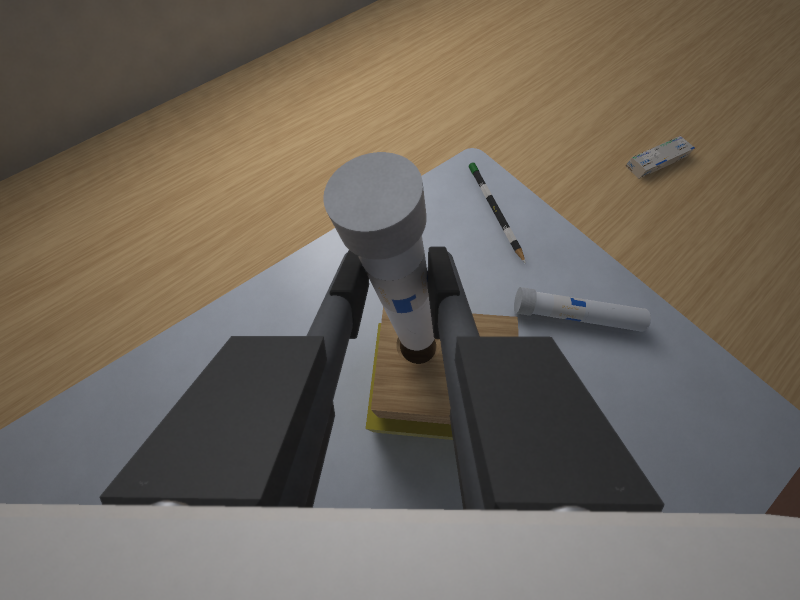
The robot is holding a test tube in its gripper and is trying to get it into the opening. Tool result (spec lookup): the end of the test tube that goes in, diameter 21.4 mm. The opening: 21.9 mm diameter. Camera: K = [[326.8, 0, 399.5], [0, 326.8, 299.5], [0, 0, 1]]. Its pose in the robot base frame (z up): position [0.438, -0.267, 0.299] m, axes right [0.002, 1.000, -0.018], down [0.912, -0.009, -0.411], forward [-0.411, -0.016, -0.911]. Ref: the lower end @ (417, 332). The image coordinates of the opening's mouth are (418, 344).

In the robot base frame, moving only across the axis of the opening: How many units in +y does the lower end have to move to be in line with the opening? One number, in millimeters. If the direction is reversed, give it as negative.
1
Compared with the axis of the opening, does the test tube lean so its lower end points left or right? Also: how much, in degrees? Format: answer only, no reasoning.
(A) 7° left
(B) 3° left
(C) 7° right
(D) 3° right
C
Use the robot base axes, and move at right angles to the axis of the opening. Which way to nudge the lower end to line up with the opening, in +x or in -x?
+x
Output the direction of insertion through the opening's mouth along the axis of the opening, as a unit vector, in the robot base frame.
[0.00, 0.00, -1.00]
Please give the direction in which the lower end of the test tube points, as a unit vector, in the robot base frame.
[0.00, 0.13, -0.99]
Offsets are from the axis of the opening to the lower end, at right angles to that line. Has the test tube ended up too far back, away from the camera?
Yes
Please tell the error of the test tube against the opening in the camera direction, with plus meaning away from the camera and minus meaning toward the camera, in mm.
+4 mm
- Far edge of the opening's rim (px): (419, 327)
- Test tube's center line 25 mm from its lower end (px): (412, 316)
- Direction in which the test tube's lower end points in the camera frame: [0.15, 0.41, 0.90]
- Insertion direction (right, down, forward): [0.02, 0.41, 0.91]
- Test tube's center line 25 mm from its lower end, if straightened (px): (418, 316)
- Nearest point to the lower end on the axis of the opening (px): (418, 339)
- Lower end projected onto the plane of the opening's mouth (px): (416, 338)
